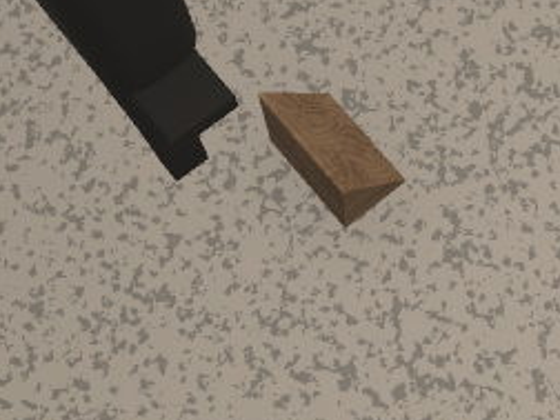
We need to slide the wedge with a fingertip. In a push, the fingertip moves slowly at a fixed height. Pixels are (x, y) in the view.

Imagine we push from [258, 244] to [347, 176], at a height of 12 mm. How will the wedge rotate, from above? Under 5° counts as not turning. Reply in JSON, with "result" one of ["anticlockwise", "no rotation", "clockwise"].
{"result": "anticlockwise"}
